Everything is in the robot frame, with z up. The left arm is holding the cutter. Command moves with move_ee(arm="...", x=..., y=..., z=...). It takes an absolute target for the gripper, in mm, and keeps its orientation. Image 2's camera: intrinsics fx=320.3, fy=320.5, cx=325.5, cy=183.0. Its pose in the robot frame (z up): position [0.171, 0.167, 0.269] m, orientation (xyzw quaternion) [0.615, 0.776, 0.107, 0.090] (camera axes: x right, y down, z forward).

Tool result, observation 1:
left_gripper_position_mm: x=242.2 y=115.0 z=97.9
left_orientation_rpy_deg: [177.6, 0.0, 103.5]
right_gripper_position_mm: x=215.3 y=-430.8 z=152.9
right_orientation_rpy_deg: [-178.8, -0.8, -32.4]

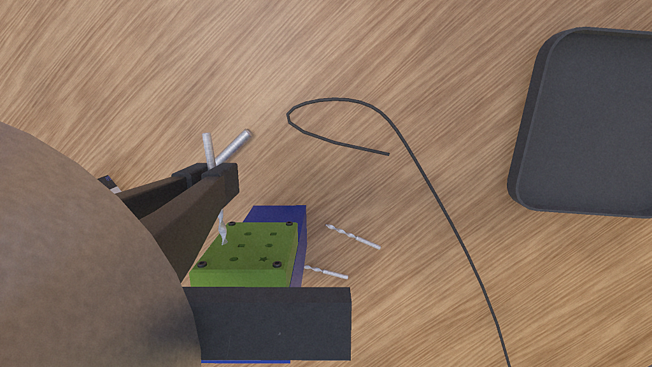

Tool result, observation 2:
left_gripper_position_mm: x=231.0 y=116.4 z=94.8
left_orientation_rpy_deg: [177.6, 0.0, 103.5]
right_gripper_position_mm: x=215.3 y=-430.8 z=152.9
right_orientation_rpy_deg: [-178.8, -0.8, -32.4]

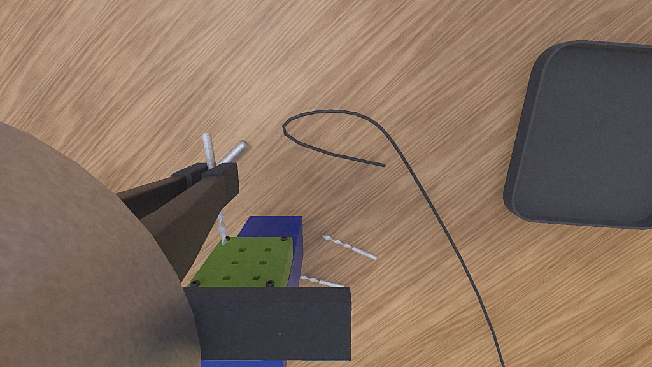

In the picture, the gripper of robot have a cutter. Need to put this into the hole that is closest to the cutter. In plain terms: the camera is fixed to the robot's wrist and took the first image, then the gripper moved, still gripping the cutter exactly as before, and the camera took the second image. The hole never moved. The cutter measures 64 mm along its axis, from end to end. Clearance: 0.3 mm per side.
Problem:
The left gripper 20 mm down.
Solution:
move_ee(arm="left", x=231.0, y=116.4, z=74.8)
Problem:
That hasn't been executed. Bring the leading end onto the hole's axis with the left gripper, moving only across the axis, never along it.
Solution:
move_ee(arm="left", x=231.0, y=116.6, z=97.2)
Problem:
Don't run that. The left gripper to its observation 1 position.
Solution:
move_ee(arm="left", x=242.2, y=115.0, z=97.9)
